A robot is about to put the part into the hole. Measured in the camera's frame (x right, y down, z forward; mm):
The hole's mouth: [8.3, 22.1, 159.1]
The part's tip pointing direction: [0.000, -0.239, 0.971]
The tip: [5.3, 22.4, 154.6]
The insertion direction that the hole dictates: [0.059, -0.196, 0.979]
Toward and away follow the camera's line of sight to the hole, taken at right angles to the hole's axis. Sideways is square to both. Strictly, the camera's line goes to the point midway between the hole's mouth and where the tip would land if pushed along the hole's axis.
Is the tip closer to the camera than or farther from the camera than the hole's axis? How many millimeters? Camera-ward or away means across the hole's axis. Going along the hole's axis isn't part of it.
Closer, 0.5 mm
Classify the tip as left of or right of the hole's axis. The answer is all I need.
Left
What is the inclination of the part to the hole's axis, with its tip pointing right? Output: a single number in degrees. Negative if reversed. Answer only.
-3
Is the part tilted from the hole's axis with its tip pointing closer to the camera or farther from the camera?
Closer
